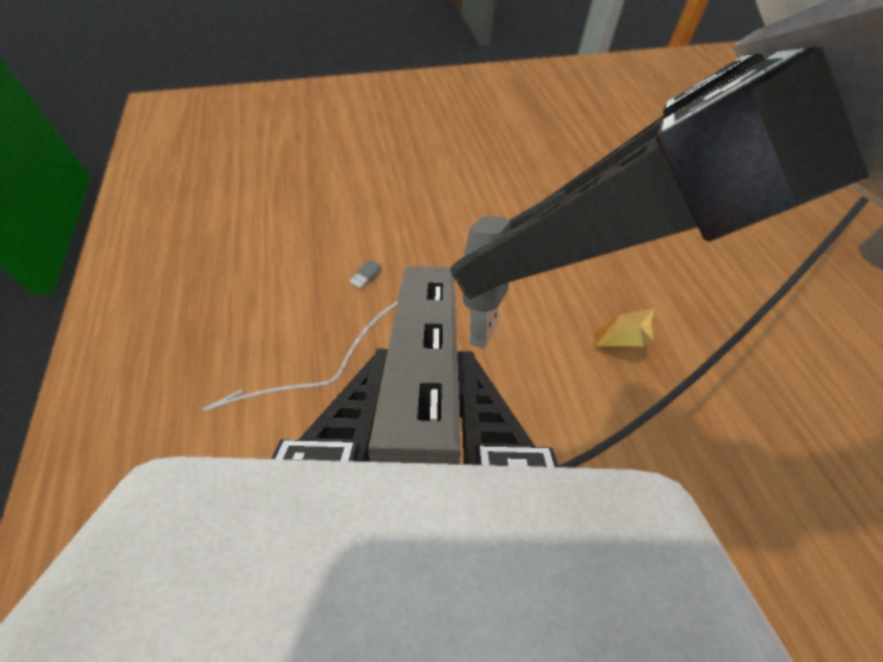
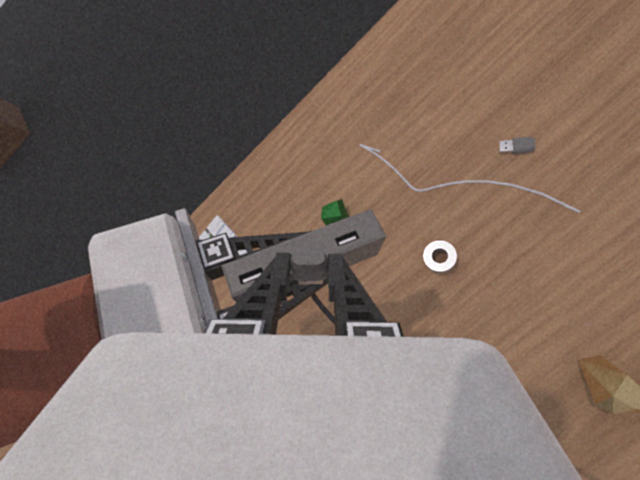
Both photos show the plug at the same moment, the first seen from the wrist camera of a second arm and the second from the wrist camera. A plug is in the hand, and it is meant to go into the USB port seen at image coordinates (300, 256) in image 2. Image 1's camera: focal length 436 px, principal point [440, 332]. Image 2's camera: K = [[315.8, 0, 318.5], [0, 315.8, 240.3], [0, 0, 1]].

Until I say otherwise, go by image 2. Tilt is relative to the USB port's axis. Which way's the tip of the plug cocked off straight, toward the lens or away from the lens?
Toward
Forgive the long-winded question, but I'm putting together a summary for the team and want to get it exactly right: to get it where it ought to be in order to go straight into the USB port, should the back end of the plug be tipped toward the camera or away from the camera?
Toward
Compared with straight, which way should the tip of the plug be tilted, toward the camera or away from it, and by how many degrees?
Away from the camera, 2°
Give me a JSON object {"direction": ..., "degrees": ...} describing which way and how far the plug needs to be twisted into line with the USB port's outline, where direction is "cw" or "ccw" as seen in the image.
{"direction": "ccw", "degrees": 21}
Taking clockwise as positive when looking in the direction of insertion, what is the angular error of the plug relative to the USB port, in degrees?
21°
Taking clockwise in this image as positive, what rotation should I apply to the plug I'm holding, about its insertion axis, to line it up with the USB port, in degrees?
-21°
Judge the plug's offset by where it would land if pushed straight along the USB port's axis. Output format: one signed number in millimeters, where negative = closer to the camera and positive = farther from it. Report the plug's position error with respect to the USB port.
-13.3
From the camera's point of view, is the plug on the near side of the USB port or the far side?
The near side.
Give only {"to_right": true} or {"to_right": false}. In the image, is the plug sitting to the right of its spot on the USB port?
{"to_right": true}
